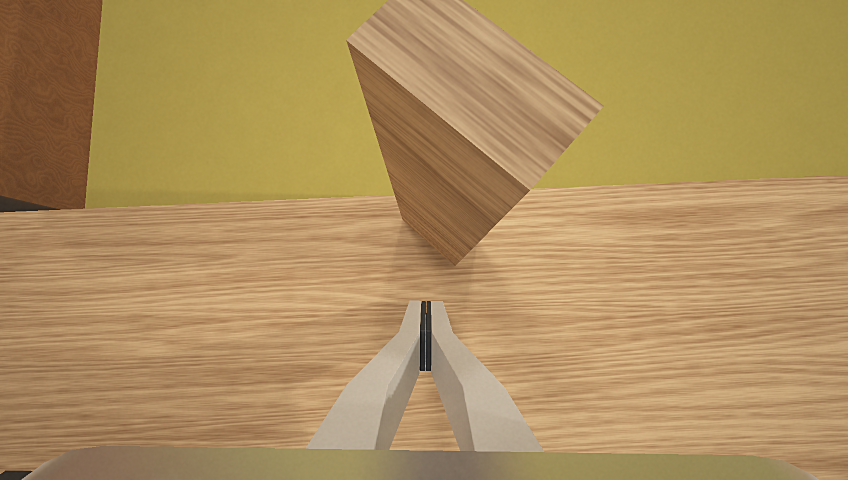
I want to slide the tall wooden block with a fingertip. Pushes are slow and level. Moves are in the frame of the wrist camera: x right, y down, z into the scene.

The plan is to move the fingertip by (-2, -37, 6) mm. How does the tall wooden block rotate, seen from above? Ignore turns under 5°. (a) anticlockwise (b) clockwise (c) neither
b

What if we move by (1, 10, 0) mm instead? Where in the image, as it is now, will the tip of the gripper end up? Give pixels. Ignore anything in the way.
(427, 341)

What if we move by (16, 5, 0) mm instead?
(464, 329)
